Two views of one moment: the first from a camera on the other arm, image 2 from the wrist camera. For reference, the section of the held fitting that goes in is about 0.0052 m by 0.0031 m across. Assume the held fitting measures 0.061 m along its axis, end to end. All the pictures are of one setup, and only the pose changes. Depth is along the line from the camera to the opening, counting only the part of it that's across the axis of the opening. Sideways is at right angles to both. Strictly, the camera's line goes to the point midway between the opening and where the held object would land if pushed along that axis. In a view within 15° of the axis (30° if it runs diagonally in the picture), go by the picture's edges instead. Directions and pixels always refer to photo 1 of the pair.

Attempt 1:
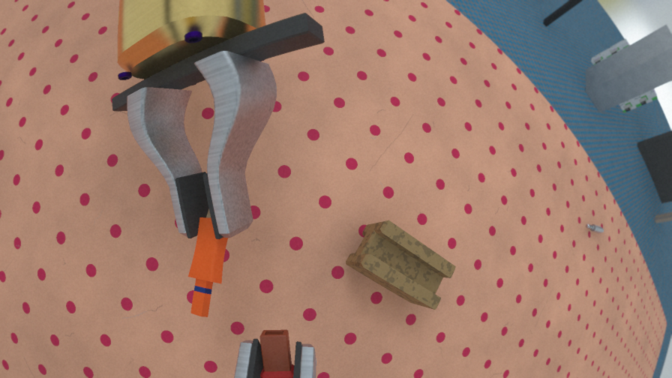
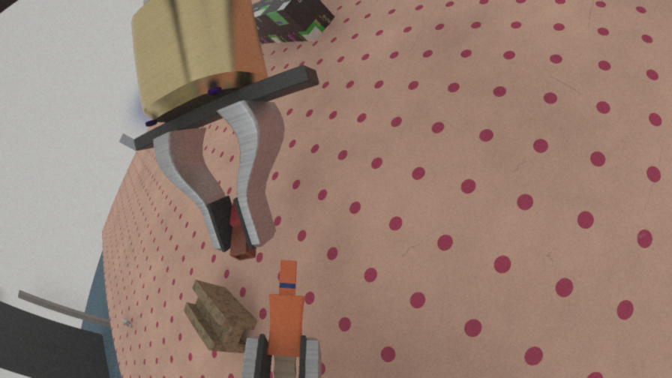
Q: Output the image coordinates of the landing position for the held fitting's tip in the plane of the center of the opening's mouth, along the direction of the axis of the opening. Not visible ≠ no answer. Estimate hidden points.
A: [201, 334]
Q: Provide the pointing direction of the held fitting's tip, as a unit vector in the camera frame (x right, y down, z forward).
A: [-0.11, 0.93, -0.36]

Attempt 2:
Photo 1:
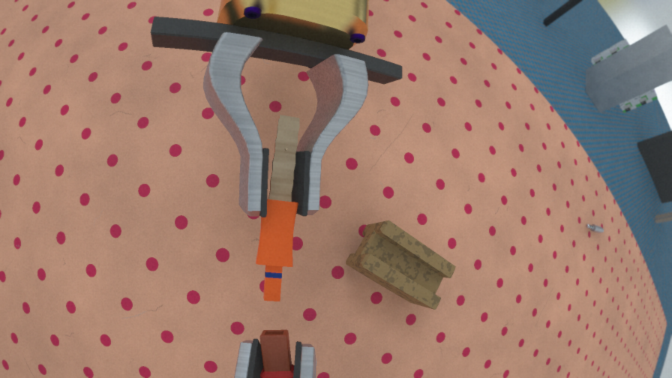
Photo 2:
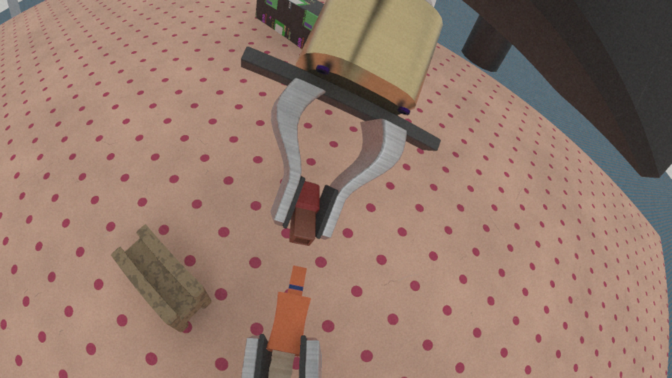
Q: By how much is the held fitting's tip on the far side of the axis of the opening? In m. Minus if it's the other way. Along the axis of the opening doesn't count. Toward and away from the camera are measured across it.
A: 0.0015
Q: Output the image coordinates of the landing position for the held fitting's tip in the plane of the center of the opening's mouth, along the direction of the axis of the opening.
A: [274, 331]
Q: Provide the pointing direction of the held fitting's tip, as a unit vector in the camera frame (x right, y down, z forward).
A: [-0.08, 0.99, -0.15]

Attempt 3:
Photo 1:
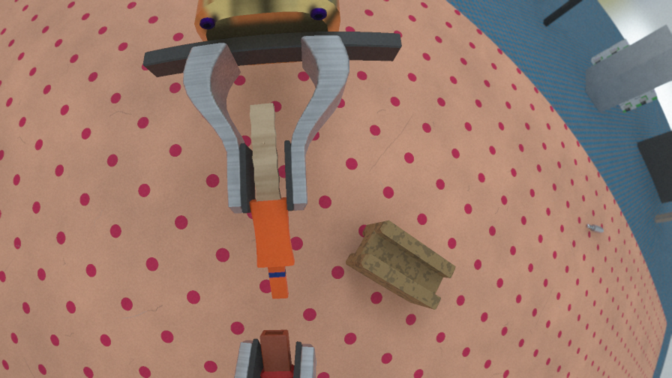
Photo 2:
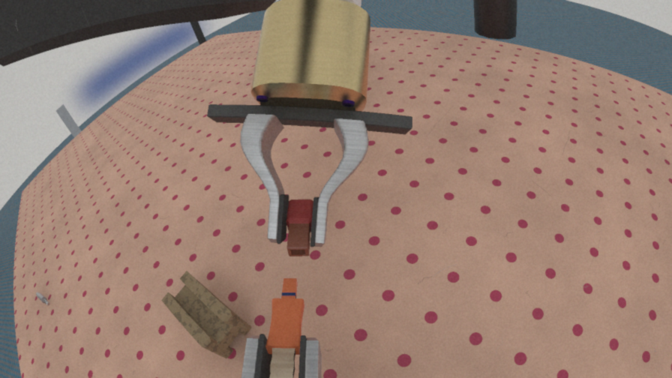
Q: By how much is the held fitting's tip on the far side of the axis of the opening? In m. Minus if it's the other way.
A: 0.0029
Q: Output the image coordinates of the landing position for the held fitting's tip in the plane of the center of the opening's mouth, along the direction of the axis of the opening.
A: [283, 329]
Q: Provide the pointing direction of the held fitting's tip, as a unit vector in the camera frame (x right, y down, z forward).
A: [0.07, 0.99, 0.12]

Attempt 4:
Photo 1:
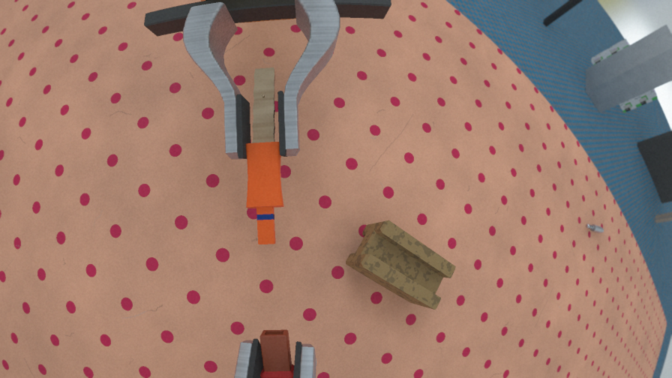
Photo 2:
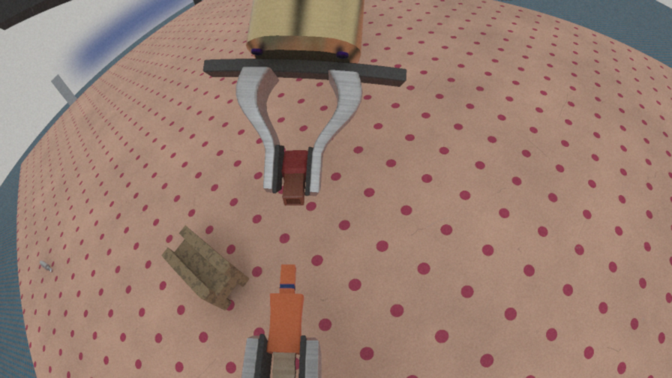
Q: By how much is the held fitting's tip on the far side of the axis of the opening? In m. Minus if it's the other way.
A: 0.0000
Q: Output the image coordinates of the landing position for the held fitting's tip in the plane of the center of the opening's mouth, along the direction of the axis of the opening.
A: [274, 332]
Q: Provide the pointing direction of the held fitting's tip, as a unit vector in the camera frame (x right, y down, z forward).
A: [0.06, 0.99, -0.14]

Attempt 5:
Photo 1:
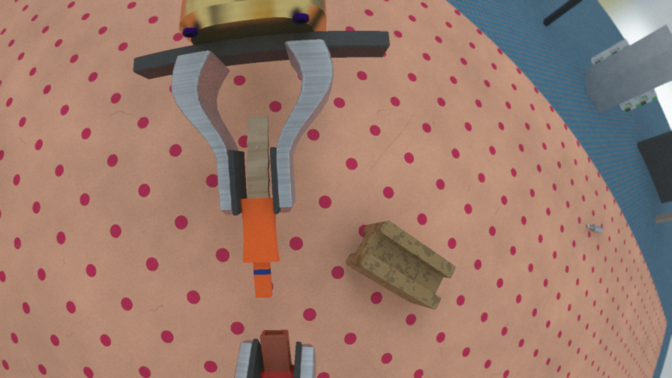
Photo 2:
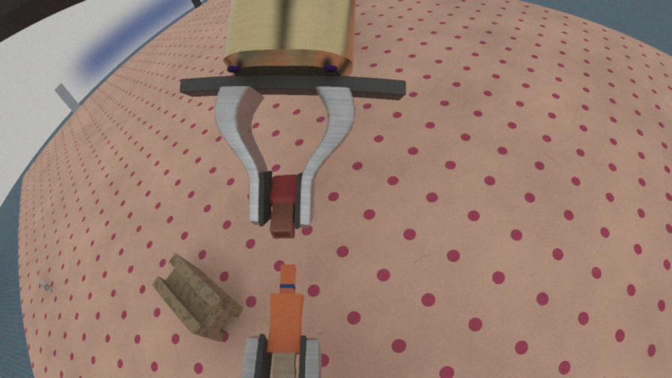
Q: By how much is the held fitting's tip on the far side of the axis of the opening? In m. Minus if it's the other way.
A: 0.0033
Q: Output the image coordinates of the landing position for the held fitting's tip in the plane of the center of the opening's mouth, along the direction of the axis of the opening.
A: [267, 330]
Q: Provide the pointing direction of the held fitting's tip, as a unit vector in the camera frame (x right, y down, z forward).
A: [0.06, 0.99, -0.14]
